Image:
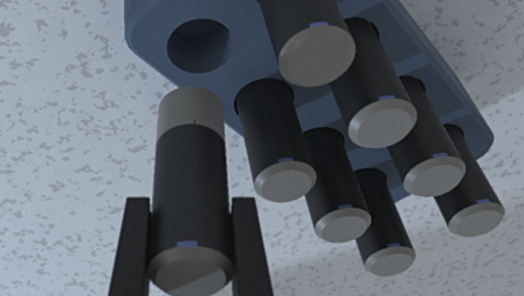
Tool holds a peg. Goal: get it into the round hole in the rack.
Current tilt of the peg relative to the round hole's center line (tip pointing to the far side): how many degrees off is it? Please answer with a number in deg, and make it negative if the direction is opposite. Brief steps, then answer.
Tip at [190, 108]
50 mm back along its center line: [190, 256]
If it were straight, that would be at [210, 264]
The difference has a component of 9.2 px to the near side
At about 2.54 px/mm, that's 9.2 / 2.54 = 3.6 mm
Its tail end leans asin(3.6 / 50) = 4° that way, so its tip points to the far side
Answer: 4
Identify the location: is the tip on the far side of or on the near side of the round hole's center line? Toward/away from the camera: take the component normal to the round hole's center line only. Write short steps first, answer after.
Tip at [190, 108], round hole at [200, 47]
Gap along the axis ≈ 21.3 mm
Pushed straight in, it lands at [184, 60]
Its miss has a component of 11.0 px to the far side
Scale that way ≈ 2.66 px/mm
Offset = 11.0 / 2.66 = 4.1 mm
Answer: Far side
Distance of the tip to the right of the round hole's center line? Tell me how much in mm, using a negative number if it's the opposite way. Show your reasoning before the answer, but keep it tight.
Tip at [190, 108], round hole at [200, 47]
Gap along the axis ≈ 21.3 mm
Pushed straight in, it lands at [184, 60]
Its miss has a component of 17.6 px left
Scale that way ≈ 3.34 px/mm
Offset = 17.6 / 3.34 = 5.3 mm
Answer: -5.3
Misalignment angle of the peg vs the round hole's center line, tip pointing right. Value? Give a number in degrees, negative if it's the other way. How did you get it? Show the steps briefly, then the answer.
Tip at [190, 108]
50 mm back along its center line: [190, 256]
If it were straight, that would be at [210, 264]
The difference has a component of 18.4 px left
At about 4.65 px/mm, that's 18.4 / 4.65 = 4.0 mm
Its tail end leans asin(4.0 / 50) = 5° that way, so its tip points right
Answer: 5
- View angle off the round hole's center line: 37 degrees
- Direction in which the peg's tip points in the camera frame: [0.00, -0.67, 0.74]
